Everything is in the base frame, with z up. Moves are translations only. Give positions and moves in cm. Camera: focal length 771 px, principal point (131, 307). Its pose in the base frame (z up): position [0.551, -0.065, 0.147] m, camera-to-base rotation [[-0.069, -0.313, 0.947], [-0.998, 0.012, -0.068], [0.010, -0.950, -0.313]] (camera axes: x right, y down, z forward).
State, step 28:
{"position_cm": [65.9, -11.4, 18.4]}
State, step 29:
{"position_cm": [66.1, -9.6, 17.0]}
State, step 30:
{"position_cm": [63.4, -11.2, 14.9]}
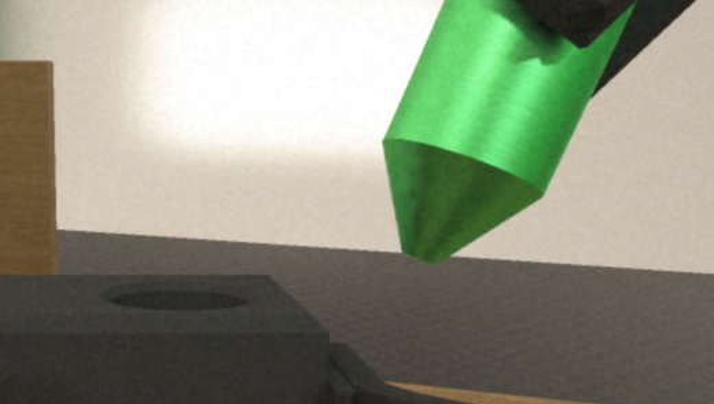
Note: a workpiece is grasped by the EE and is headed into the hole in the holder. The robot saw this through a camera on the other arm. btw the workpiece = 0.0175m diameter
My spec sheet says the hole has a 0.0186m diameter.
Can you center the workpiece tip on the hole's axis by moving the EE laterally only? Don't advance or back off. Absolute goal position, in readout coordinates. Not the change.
[65.0, -8.8, 14.7]
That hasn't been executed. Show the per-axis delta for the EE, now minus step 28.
[-2.5, 0.2, -3.5]
